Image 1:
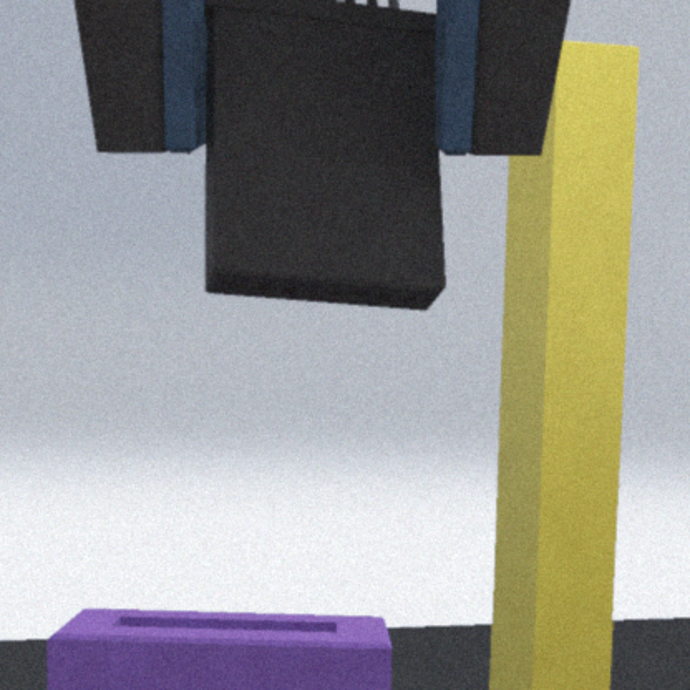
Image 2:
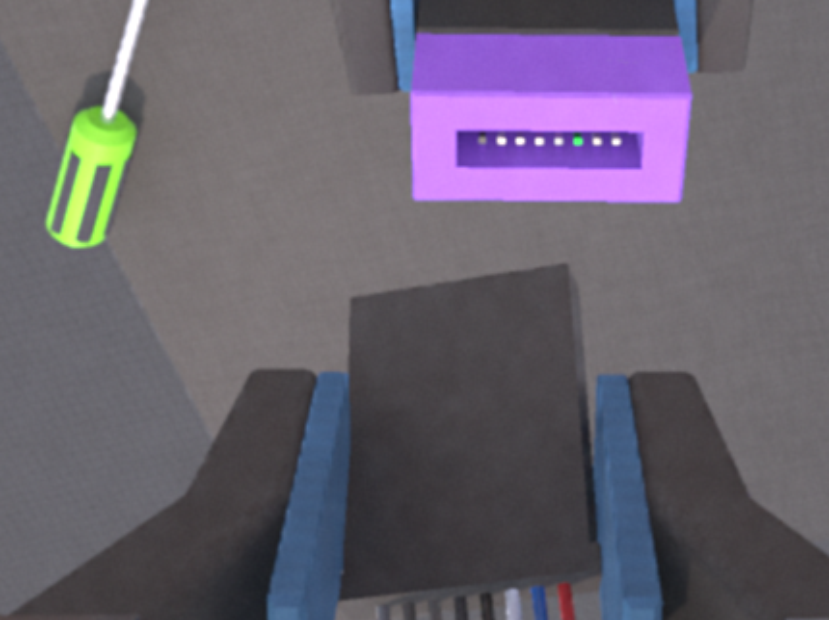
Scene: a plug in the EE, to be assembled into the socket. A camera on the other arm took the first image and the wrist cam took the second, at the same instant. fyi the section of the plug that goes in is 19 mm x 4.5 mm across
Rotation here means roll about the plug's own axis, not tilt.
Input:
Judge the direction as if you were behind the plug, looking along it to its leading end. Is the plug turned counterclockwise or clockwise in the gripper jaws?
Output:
counterclockwise

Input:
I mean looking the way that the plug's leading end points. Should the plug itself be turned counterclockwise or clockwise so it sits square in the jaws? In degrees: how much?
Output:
clockwise, 15 degrees

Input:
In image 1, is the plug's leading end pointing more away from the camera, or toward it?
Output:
toward
